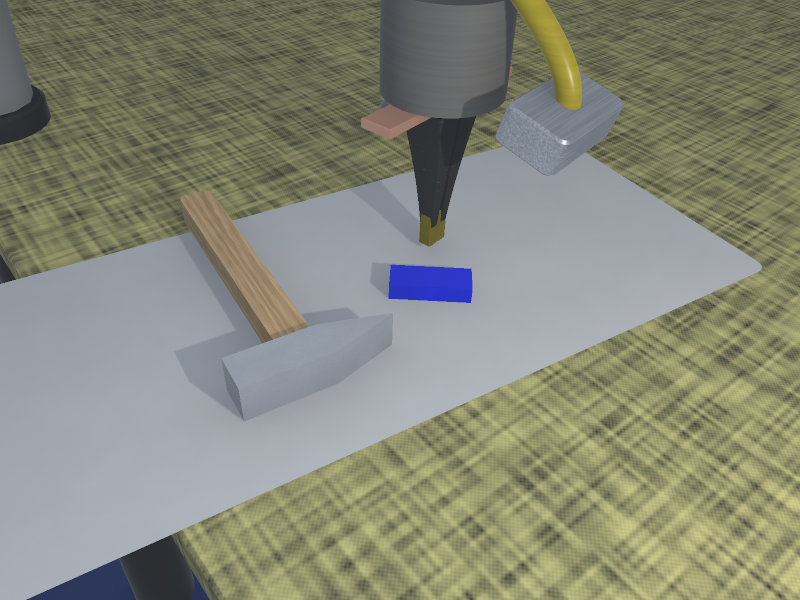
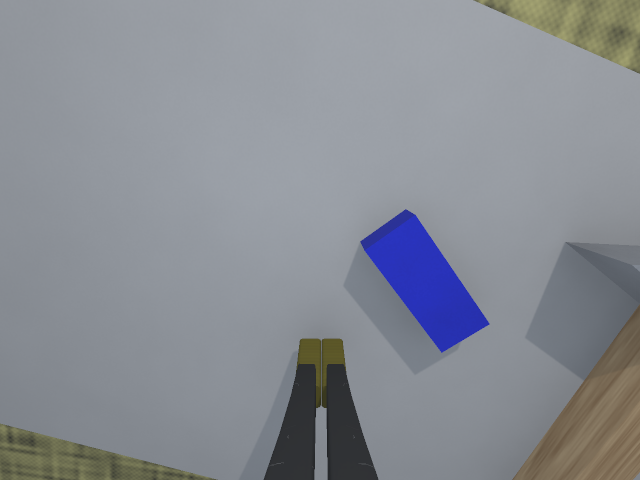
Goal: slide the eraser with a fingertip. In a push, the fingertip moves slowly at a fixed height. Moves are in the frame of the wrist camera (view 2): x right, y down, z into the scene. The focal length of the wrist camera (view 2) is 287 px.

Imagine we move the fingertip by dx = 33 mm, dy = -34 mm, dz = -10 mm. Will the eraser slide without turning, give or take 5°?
No

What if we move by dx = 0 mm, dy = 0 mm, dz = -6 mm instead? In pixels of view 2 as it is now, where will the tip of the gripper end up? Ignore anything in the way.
(321, 354)

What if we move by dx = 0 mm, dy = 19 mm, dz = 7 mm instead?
(322, 385)
